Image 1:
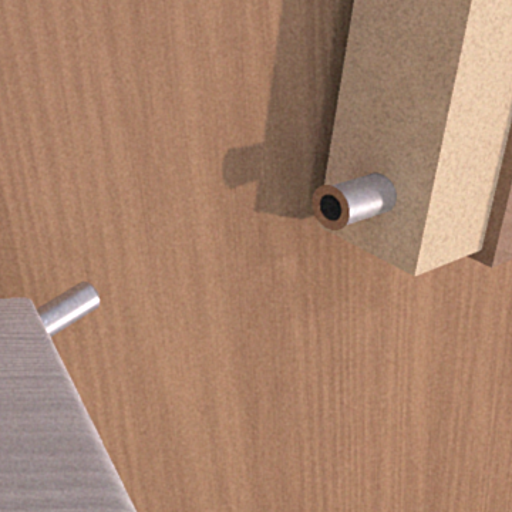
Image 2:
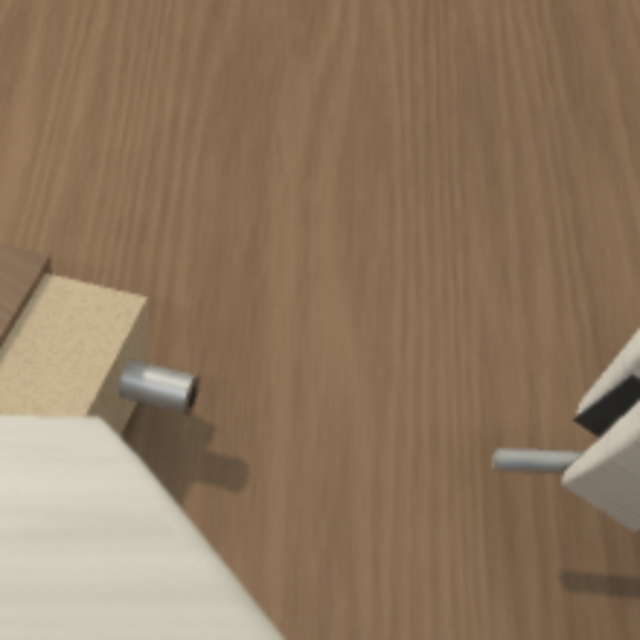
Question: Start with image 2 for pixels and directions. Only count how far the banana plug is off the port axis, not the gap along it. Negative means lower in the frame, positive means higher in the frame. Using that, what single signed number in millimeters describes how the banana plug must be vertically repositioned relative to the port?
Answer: -1.9 mm

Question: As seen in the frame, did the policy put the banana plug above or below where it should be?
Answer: Above

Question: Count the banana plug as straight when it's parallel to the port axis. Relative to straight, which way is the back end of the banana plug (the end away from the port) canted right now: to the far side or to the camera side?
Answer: Far side

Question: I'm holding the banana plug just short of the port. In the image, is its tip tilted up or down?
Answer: Down

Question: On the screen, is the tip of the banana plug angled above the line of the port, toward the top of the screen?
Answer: No

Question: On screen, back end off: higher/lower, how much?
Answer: Higher, 12°

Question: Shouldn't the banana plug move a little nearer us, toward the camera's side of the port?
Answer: No
